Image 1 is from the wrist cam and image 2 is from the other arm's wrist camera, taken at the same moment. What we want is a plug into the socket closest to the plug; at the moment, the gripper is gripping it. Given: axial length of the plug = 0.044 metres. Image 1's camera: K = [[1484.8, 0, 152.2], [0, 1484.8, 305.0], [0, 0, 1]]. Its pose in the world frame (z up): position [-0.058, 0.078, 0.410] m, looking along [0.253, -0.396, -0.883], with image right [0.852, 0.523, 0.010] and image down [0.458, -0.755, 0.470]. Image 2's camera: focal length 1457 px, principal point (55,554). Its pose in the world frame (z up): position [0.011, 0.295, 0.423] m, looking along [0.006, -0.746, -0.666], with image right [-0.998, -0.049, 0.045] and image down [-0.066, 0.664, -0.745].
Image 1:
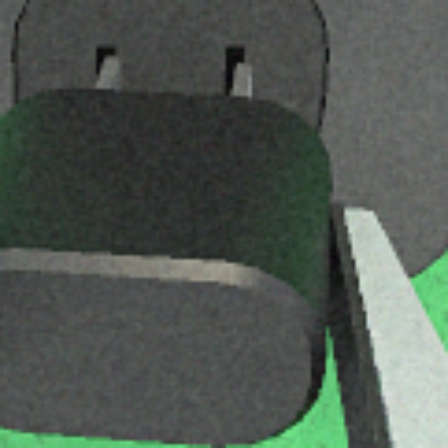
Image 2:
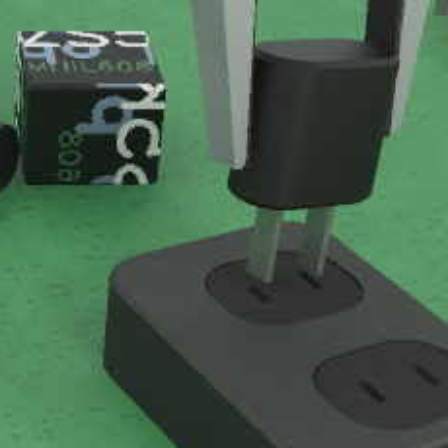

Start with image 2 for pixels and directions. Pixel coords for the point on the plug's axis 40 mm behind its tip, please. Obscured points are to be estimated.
(322,71)

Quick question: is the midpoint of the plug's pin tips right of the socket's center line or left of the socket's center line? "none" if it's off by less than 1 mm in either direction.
none

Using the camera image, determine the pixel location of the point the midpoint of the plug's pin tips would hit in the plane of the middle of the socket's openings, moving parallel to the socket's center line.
(281,288)

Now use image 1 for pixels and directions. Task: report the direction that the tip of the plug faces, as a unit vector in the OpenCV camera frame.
[0.12, -0.57, 0.81]

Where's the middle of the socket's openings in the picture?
(170,79)

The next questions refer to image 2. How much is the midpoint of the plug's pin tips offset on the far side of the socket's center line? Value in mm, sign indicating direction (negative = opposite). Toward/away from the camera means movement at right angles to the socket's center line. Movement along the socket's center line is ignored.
-1

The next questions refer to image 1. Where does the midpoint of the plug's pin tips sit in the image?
(178,88)

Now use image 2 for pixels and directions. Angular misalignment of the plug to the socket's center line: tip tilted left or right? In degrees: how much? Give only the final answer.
left, 1.0°

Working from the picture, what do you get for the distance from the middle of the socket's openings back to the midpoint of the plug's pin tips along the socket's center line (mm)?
3 mm

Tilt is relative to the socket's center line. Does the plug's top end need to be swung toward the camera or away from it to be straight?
The top end needs to be swung toward the camera.

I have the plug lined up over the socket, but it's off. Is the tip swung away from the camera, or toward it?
Toward the camera.

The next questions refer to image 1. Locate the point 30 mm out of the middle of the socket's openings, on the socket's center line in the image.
(177,203)

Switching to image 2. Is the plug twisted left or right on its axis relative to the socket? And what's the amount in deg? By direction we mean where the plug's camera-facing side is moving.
0.0°

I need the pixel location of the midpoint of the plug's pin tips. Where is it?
(283,275)

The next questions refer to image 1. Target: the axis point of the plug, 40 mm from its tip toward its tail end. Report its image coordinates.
(124,328)

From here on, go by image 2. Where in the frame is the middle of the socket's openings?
(284,286)

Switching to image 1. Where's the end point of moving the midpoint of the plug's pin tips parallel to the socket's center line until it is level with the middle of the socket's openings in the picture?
(177,78)
